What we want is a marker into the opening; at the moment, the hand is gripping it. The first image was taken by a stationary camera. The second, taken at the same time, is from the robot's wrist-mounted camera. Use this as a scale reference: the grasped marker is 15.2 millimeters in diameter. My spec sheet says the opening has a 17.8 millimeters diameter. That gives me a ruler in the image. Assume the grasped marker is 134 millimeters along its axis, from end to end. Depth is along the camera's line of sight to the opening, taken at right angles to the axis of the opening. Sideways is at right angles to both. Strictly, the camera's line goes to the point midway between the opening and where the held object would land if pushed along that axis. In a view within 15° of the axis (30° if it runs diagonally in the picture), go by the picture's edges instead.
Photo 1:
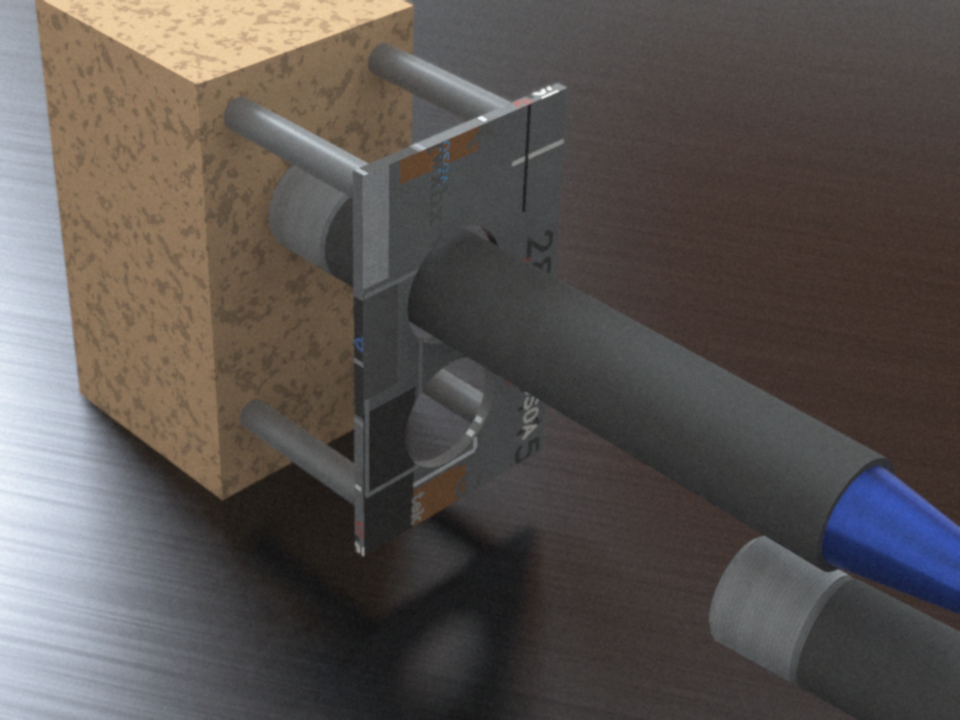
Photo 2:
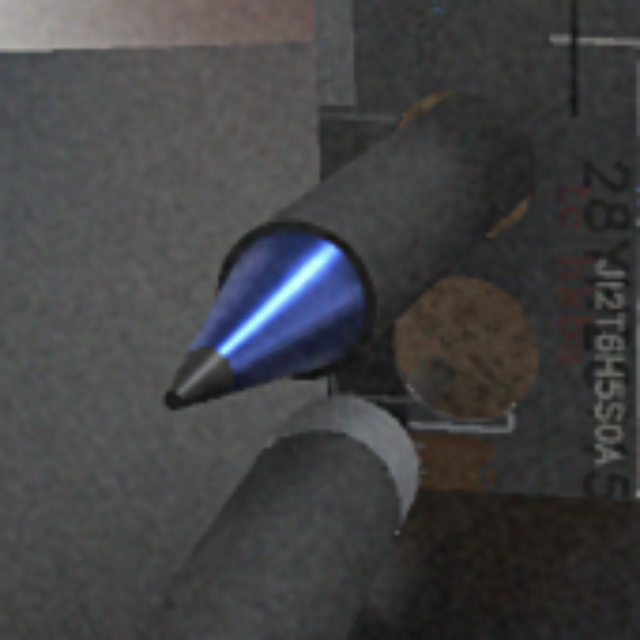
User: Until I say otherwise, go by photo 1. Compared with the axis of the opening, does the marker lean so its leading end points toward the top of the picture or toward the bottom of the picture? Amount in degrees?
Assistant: 4° down
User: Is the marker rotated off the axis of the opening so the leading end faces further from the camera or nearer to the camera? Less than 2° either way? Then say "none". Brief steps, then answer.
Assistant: Leading end at [738, 585]
20 mm back along its center line: [876, 658]
If it were straight, that would be at [867, 666]
The difference has a component of 3.8 px further from the camera
At about 2.82 px/mm, that's 3.8 / 2.82 = 1.3 mm
Its back end leans asin(1.3 / 20) = 4° that way, so its leading end points nearer to the camera
So: nearer
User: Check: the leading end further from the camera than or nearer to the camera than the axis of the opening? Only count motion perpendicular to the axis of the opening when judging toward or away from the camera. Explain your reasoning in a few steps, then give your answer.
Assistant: Photo 1: leading end at [738, 585], opening at [450, 412]
Photo 2: leading end at [345, 466], opening at [464, 350]
Let g be the gap along the axis, d the offset away from photo 1's camera, and s the offset downward in photo 1
s ≈ -1.0 mm
In photo 1 it looks 42.9 mm out along the axis: 0.82 g + 0.57 d = 42.9
In photo 2 it looks -1.0 mm across the axis (right is positive): 1.0 d - 0.08 s = -1.0
Solving: g = 53.1 mm, d = -1.1 mm
So: nearer
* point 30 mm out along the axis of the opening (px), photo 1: [604, 509]
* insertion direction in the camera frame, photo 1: [-0.71, -0.42, 0.57]
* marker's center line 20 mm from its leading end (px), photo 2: [308, 529]
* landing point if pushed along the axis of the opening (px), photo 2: [464, 338]
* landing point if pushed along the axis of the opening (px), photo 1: [450, 404]
